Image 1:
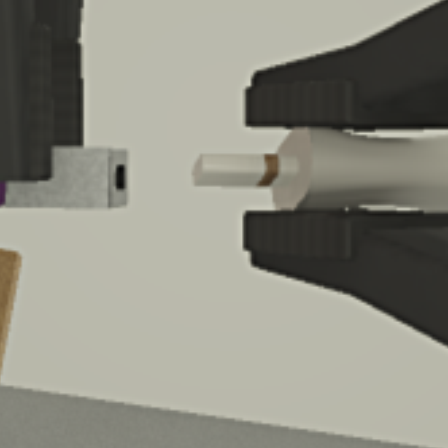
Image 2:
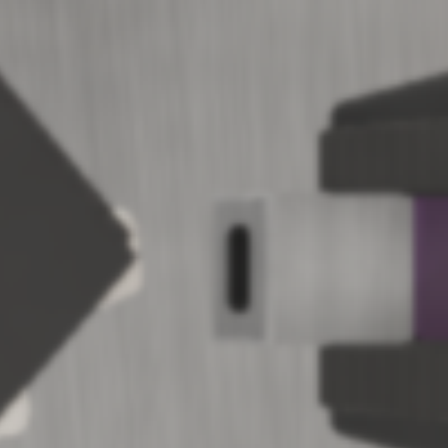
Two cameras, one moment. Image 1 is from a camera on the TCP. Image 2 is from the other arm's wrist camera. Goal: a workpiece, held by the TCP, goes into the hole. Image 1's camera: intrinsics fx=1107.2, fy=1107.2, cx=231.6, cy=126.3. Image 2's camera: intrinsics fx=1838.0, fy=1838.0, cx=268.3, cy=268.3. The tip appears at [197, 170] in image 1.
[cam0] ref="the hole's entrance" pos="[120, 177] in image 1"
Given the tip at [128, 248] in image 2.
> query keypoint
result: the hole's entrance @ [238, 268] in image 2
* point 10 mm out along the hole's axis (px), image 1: [195, 178]
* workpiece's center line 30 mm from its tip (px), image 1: [409, 172]
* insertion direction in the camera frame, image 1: [-0.99, -0.01, 0.11]
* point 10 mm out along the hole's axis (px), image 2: [125, 268]
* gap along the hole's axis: 10.5 mm
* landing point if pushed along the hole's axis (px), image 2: [247, 249]
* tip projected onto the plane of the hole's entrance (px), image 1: [118, 169]
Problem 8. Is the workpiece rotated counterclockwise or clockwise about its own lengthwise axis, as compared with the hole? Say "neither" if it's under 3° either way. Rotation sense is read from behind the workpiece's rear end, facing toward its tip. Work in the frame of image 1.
clockwise
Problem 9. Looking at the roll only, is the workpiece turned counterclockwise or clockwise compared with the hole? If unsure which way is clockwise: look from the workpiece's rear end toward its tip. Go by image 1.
clockwise
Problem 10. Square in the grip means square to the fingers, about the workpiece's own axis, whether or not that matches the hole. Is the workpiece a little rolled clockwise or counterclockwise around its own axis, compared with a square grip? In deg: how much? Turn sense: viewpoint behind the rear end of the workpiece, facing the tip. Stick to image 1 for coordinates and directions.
clockwise, 22°
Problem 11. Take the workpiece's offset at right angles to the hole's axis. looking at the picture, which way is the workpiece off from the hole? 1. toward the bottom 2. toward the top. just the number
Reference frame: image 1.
2
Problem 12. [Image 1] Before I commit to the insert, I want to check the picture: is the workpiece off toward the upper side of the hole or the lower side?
It's off toward the upper side in the picture.
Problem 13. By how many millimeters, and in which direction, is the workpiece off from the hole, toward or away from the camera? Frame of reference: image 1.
1.4 mm toward the camera
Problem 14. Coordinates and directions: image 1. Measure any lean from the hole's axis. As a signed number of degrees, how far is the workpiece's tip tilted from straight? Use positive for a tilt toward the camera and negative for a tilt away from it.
+21°
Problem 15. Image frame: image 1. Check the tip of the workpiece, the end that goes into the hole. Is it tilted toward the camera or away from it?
Toward the camera
